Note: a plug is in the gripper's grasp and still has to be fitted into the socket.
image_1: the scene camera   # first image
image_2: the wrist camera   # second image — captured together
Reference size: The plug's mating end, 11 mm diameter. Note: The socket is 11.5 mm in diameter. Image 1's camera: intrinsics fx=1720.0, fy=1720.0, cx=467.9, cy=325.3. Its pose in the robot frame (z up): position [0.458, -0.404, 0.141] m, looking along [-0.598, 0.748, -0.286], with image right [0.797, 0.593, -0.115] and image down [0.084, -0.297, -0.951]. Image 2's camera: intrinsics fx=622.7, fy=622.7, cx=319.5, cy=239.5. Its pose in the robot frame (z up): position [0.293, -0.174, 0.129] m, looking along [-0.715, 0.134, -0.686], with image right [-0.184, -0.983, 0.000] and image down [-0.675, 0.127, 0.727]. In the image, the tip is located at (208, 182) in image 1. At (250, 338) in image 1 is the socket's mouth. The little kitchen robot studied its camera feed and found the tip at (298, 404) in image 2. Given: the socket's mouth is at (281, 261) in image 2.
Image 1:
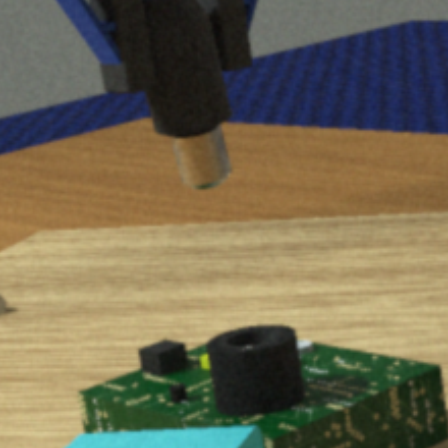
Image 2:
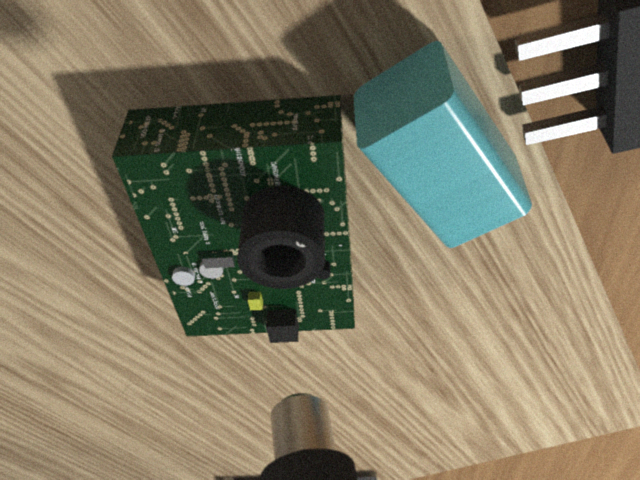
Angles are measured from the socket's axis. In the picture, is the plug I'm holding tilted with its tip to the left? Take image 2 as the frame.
Yes

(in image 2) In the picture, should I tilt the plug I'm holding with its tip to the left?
No

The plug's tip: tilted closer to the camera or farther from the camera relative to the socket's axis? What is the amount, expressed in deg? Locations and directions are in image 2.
Farther, 4.8°
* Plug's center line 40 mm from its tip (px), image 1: (163, 3)
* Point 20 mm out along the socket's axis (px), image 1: (237, 252)
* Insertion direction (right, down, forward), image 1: [0.11, 0.95, 0.29]
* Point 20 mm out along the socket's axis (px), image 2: (277, 332)
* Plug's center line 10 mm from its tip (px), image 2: (304, 452)
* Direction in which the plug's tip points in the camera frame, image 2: [-0.14, -0.67, 0.73]
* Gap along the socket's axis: 37.1 mm
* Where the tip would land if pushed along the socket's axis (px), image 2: (302, 259)
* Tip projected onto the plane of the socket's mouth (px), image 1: (234, 344)
